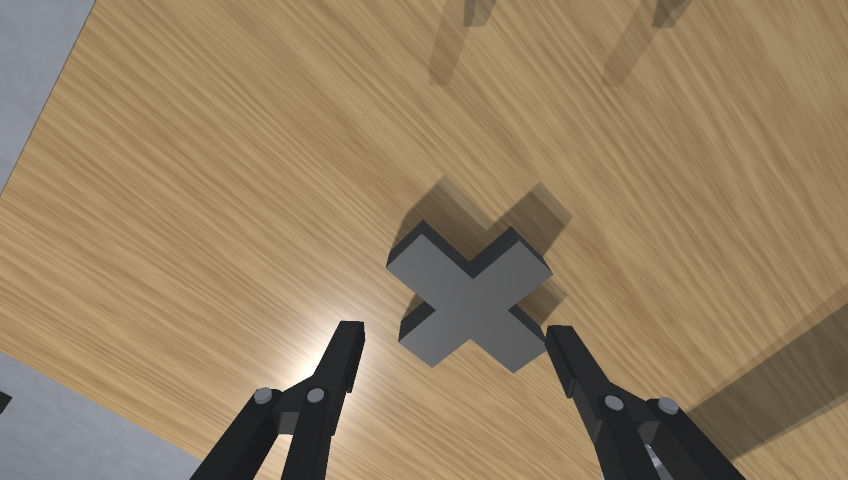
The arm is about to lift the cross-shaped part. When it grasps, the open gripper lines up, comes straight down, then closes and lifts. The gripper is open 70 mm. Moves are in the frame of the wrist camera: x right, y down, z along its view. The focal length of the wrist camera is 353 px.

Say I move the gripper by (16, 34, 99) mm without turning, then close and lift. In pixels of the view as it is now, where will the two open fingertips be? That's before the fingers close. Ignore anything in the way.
(413, 343) and (518, 345)

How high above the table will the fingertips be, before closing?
10 mm

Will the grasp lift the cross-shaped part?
No

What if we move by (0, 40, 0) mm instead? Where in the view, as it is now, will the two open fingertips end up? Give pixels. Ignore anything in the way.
(365, 434) and (546, 439)

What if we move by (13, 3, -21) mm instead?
(394, 355) and (608, 360)
